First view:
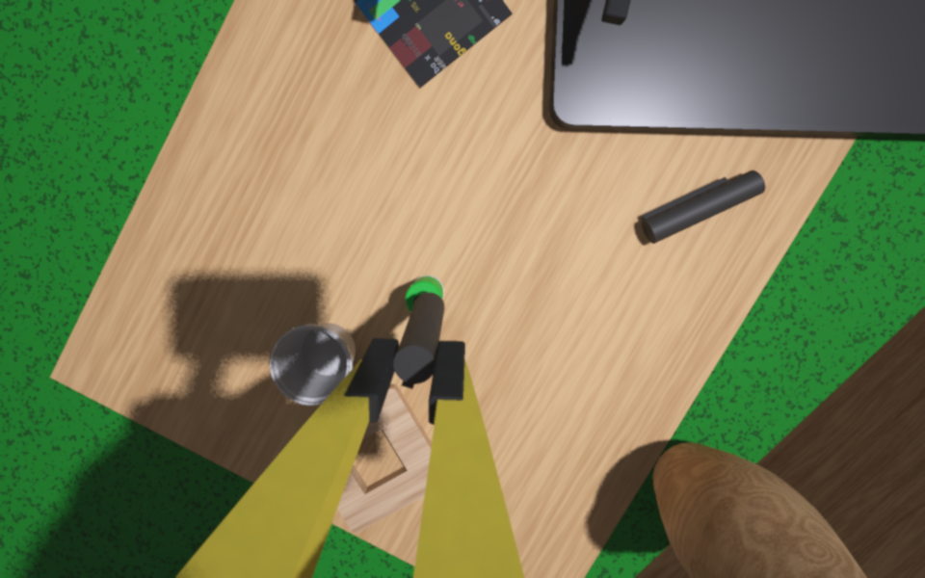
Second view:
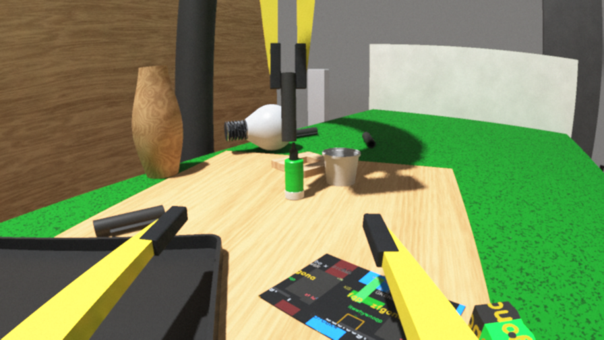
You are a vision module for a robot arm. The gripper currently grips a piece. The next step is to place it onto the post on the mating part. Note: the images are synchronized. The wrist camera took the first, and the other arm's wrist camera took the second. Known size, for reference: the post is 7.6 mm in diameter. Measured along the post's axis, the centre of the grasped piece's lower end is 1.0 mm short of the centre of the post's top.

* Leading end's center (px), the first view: x=429, y=306
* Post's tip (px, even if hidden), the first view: x=420, y=304
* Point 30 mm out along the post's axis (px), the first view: x=414, y=317
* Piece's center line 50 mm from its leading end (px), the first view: x=415, y=358
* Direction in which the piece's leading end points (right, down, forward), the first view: [0.02, -0.26, 0.97]
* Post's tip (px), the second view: x=293, y=142
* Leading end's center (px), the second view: x=289, y=141
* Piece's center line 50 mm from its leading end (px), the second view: x=288, y=78
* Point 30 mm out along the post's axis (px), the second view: x=293, y=105
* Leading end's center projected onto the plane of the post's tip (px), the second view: x=289, y=142
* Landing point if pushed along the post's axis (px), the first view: x=429, y=306

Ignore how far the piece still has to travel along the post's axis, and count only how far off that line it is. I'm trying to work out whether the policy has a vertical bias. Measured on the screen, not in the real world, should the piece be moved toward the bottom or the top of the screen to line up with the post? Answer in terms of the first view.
Top

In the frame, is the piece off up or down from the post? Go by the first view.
down

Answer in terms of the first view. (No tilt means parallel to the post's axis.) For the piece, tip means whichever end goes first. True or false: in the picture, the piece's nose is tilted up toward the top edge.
True

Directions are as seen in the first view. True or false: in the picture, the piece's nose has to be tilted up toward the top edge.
False

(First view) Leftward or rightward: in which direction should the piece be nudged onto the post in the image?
Leftward

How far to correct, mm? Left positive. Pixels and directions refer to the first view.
3.4 mm

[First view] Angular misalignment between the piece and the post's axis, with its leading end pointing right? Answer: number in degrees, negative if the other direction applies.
1
